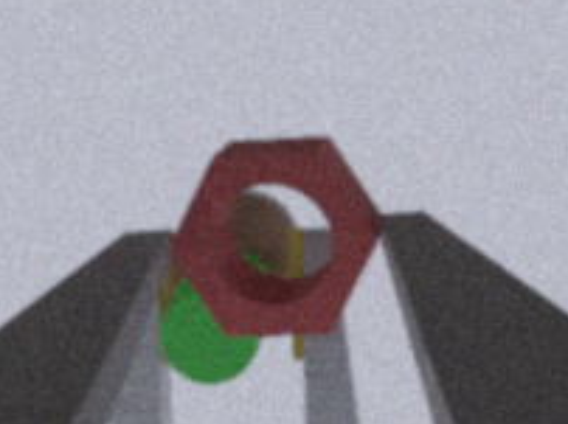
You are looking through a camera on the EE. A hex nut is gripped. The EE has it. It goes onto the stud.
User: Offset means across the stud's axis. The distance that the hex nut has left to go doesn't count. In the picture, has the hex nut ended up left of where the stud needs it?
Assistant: No
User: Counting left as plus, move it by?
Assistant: 12.3 mm
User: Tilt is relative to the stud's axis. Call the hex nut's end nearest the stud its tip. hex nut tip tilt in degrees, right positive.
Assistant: 5.5
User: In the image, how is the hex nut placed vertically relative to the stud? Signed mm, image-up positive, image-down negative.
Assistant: +19.0 mm
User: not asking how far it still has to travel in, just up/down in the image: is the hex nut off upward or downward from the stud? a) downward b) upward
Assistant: b
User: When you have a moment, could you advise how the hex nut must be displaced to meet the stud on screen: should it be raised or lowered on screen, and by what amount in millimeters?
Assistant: Lowered, 19.0 mm
